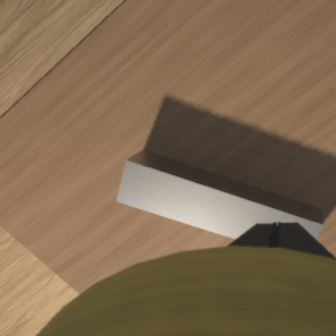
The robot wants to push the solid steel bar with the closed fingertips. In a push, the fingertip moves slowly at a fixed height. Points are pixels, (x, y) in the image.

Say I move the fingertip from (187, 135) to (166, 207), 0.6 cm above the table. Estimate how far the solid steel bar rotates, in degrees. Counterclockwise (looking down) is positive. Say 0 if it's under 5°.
31
